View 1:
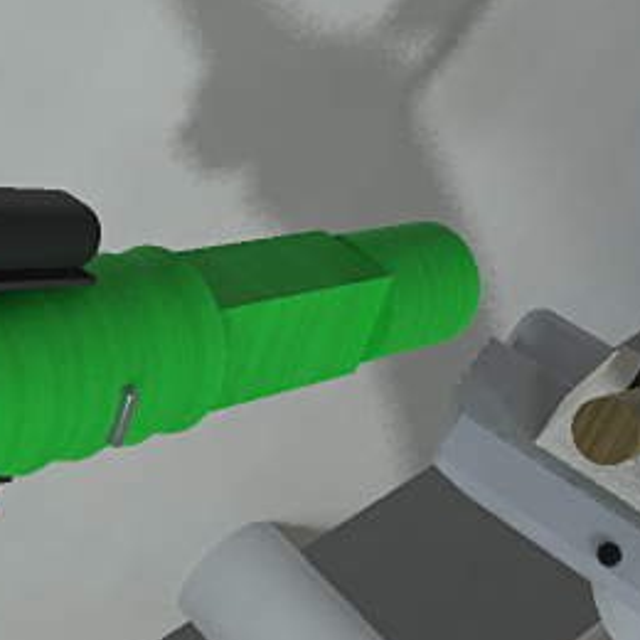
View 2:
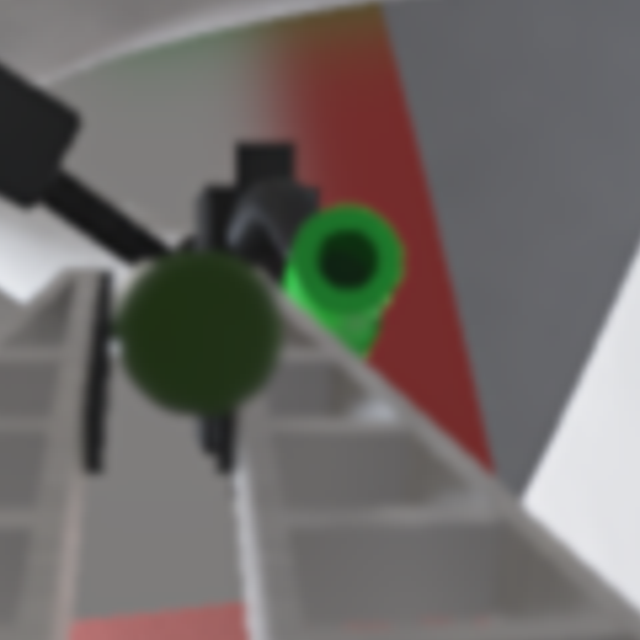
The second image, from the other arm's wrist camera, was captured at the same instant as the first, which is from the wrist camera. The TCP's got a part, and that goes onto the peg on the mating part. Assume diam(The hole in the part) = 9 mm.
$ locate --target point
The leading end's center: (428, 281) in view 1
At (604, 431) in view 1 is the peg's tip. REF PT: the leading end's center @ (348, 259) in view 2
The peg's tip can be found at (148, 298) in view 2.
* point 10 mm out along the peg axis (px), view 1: (578, 439)
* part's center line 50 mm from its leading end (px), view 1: (154, 339)
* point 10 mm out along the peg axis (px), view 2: (146, 296)
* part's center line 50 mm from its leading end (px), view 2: (326, 314)
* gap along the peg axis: 3 mm
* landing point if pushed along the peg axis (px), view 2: (351, 259)
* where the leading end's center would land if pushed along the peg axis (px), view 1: (437, 281)
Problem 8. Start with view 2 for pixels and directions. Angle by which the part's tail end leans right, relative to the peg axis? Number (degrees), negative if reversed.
6.2
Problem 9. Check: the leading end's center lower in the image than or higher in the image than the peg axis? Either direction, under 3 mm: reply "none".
higher
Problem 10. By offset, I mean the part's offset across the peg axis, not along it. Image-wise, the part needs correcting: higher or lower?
Lower
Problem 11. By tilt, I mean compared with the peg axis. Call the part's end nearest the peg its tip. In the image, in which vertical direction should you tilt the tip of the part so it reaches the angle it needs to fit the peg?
Down
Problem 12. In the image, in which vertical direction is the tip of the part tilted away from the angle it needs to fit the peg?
Up
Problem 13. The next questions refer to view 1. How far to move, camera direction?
18 mm toward the camera.
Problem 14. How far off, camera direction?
18 mm too far from the camera.
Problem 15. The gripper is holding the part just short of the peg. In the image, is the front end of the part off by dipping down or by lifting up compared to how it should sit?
up
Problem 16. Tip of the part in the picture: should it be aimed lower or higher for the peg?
lower
